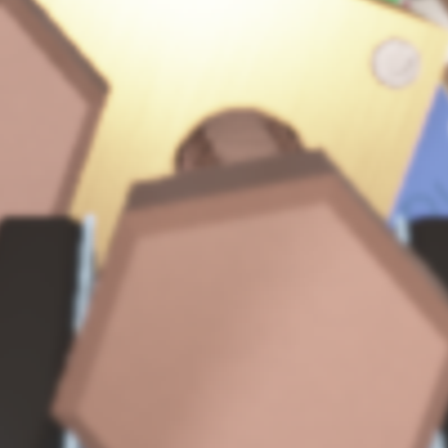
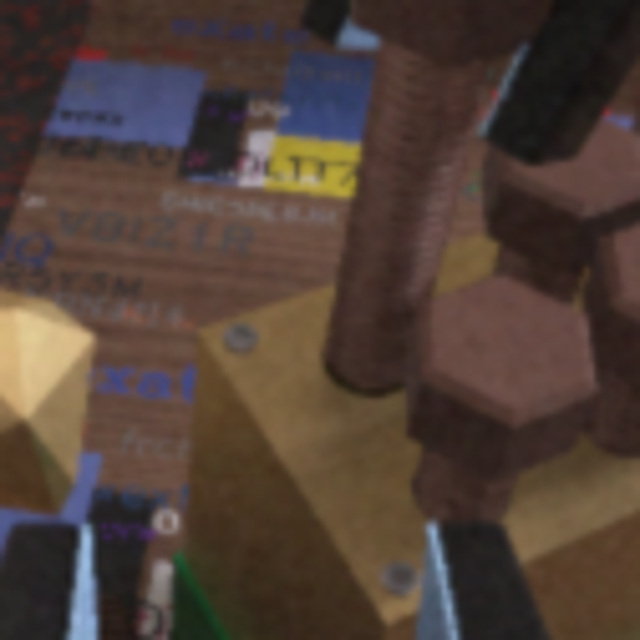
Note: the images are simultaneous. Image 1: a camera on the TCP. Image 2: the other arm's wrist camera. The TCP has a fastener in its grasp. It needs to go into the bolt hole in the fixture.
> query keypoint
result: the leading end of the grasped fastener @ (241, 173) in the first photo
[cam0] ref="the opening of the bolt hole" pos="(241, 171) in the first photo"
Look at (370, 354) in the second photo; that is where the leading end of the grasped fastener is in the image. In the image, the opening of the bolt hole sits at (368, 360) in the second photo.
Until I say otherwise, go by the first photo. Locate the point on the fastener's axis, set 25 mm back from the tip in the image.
(245, 211)
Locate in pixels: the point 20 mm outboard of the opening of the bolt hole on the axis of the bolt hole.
(246, 200)
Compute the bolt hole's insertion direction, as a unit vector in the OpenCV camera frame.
[0.00, -0.08, 1.00]
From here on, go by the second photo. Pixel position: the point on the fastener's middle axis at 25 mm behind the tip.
(392, 253)
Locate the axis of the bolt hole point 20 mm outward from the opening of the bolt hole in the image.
(385, 280)
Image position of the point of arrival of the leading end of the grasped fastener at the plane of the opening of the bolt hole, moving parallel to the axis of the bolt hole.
(368, 360)
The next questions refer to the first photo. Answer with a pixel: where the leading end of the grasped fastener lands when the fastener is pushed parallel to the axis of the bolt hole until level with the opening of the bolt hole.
(241, 171)
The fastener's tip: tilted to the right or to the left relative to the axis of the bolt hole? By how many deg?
1 deg right
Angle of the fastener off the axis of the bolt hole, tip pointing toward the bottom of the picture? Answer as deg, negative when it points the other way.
0
